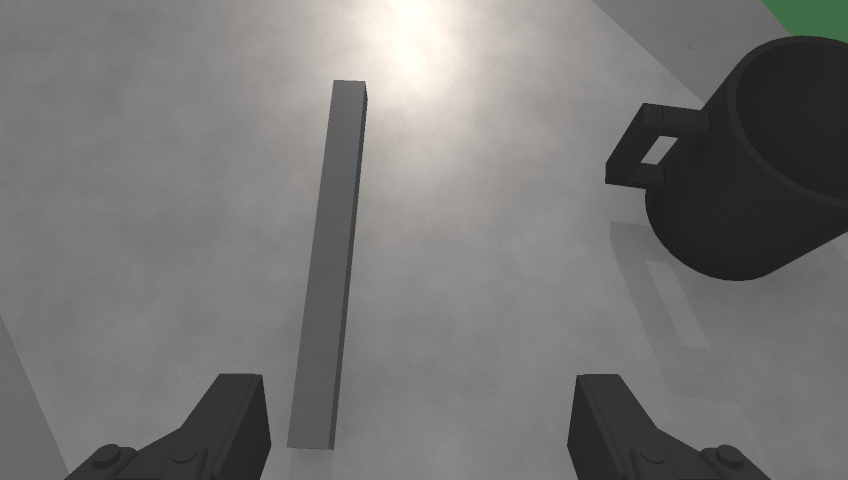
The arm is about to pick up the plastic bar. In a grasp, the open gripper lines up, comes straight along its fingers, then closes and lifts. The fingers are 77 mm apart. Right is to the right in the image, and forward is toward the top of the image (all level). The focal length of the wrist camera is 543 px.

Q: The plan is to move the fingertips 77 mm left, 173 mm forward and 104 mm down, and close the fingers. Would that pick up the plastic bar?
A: No
